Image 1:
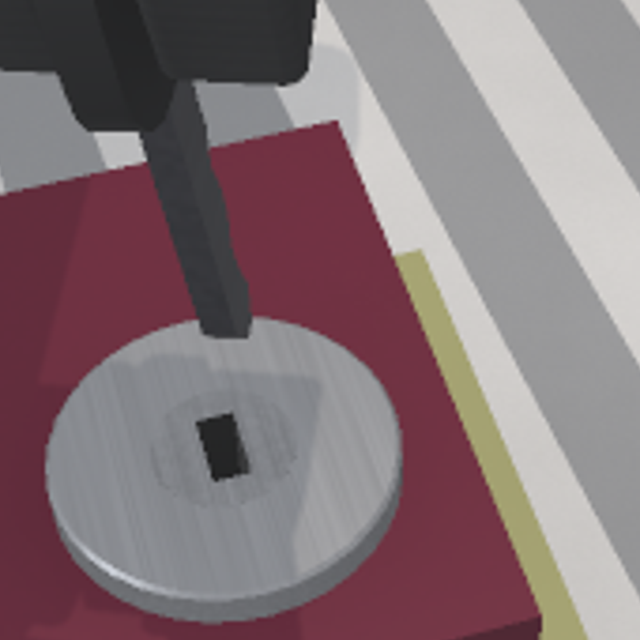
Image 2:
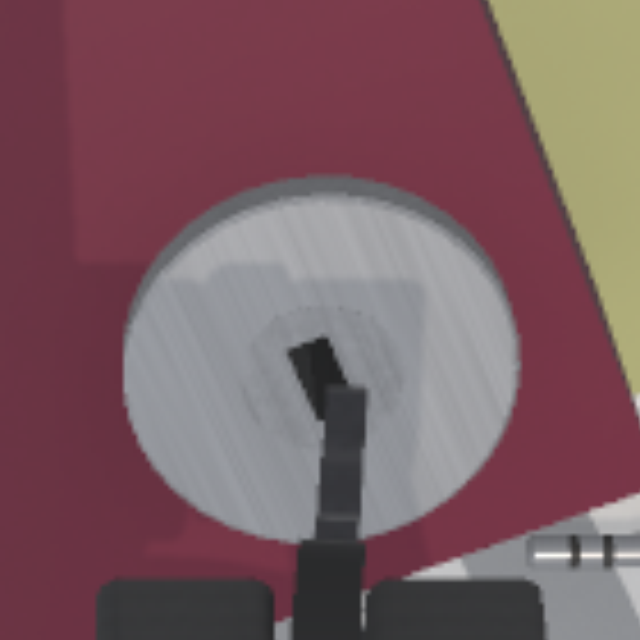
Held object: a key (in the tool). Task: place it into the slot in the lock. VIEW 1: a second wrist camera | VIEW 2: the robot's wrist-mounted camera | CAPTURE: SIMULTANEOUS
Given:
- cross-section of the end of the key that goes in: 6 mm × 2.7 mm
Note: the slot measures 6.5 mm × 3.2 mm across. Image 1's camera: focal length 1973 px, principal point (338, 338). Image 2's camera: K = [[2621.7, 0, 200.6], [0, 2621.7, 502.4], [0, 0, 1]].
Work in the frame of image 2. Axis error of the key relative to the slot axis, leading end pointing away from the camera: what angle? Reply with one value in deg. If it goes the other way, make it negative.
-1
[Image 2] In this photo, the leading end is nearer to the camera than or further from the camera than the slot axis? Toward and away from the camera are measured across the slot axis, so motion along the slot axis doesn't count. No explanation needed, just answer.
Nearer
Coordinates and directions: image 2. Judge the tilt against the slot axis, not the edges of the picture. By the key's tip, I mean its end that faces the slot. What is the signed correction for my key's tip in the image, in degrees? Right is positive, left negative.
-6°
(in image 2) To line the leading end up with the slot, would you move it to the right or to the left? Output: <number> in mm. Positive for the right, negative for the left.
-1.6
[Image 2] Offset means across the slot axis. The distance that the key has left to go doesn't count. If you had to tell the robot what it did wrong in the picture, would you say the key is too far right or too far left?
I'd say it's too far right.
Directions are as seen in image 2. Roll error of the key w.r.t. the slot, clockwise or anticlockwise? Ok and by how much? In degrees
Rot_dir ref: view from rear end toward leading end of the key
23° clockwise
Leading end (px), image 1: (233, 329)
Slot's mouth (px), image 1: (223, 447)
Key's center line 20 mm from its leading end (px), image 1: (180, 152)
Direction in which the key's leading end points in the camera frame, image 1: [0.15, 0.63, 0.76]
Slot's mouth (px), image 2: (322, 378)
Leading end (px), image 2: (347, 397)
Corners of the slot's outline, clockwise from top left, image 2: (285, 350), (326, 334), (358, 406), (317, 422)
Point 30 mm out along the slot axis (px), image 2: (351, 604)
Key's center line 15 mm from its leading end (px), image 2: (338, 517)
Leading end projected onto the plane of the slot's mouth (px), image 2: (337, 330)
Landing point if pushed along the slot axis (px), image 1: (243, 409)
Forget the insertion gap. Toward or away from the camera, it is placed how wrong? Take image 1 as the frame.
Too far away from the camera
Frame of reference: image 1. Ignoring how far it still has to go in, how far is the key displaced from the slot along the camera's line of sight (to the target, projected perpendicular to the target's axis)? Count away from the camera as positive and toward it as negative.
+3.6 mm
